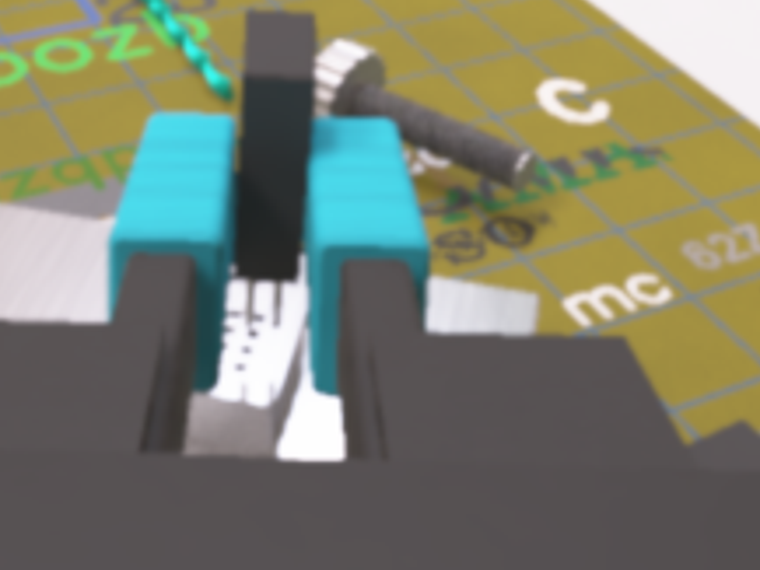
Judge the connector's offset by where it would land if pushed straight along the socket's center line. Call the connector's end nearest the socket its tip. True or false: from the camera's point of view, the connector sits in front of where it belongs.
True
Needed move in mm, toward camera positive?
-4 mm
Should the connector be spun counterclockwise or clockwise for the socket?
Clockwise
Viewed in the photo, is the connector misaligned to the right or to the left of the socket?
Right
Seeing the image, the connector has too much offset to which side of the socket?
The right
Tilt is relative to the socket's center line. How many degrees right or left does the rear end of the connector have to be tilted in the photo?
2° left.
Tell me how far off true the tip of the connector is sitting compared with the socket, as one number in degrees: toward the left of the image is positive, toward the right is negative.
2°
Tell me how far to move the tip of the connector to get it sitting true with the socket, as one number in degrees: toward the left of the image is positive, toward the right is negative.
-2°
